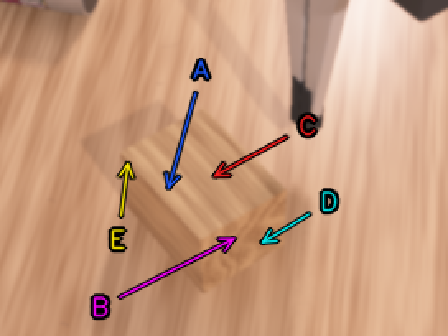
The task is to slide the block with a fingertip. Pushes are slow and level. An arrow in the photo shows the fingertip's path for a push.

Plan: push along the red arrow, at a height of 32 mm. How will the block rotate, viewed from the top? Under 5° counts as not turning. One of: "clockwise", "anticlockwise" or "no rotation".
no rotation
